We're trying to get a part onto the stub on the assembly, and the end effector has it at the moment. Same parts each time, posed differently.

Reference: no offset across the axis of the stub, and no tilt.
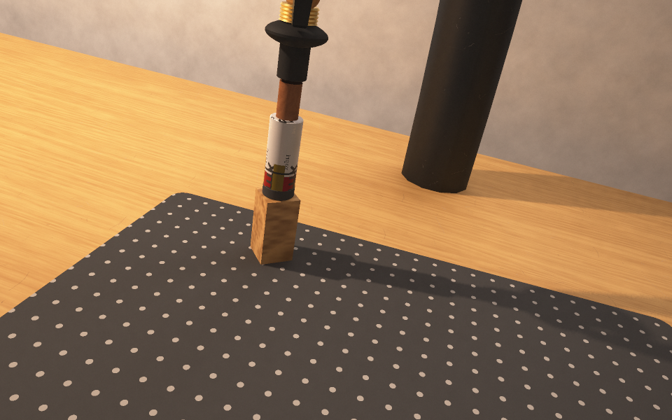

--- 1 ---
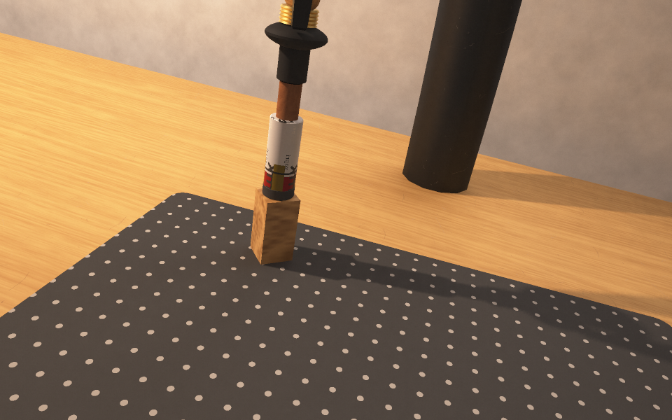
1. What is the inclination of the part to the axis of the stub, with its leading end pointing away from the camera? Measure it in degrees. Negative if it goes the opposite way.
-0.2
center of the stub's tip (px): [291, 81]

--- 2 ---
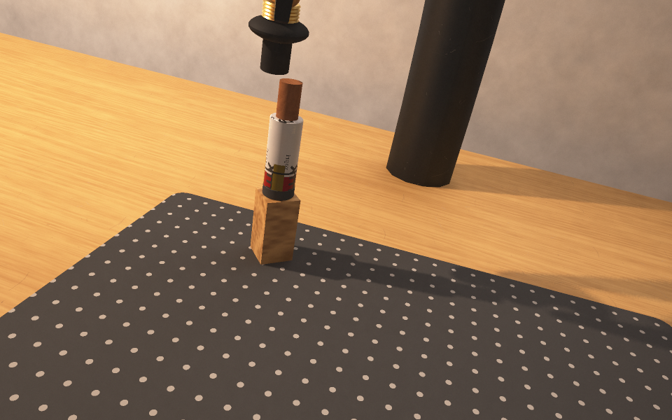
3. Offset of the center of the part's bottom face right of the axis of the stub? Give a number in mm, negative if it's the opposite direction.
-11
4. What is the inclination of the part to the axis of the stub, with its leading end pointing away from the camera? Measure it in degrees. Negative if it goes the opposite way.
+6.4
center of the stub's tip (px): [291, 81]

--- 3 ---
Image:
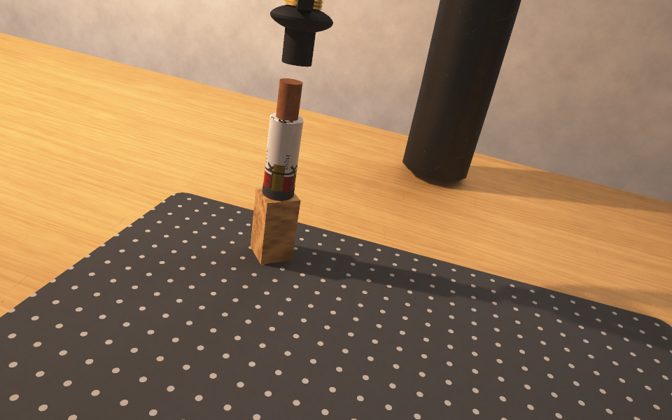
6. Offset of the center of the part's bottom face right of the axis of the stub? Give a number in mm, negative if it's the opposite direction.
+2
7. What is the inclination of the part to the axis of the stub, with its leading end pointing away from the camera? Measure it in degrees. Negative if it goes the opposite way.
-3.6
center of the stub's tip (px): [291, 81]

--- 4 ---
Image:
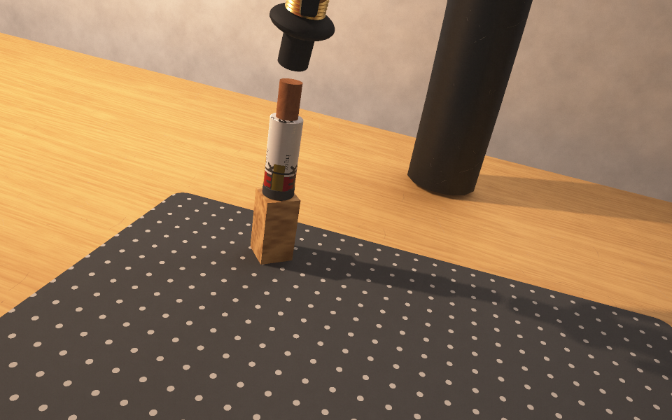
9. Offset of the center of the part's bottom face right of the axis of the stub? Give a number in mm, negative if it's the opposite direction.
0
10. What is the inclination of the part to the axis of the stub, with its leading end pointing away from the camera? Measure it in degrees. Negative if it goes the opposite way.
+14.8
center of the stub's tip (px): [291, 81]

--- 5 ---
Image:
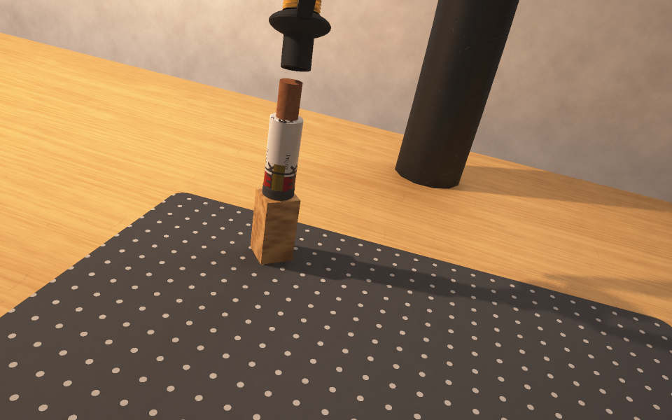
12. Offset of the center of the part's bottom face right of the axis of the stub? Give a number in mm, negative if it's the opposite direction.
+2
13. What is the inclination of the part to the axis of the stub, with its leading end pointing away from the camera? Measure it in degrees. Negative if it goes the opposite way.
-20.4
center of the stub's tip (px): [291, 81]

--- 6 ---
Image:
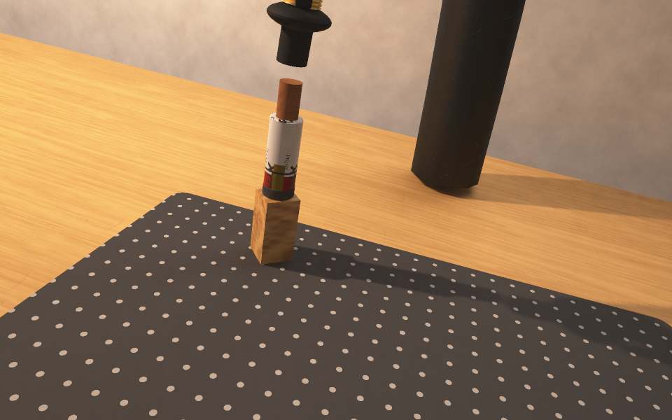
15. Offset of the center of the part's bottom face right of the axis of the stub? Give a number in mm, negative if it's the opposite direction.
-1
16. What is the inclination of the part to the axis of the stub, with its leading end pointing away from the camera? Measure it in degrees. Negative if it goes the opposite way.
+1.3
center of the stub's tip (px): [291, 81]

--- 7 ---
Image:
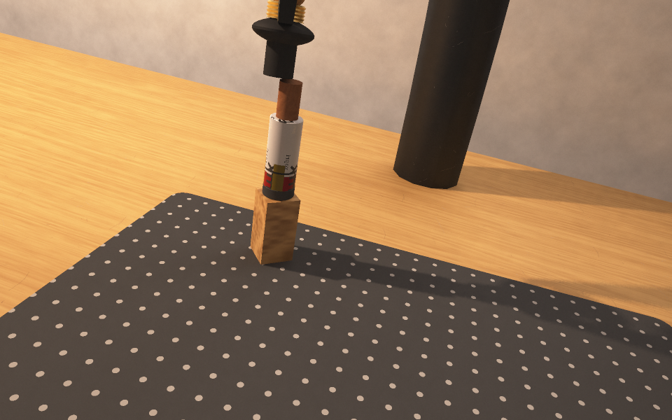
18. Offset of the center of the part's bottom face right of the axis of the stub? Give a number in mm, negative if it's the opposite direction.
-8
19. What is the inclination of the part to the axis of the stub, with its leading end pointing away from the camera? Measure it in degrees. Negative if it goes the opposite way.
-7.6
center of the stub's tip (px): [291, 81]
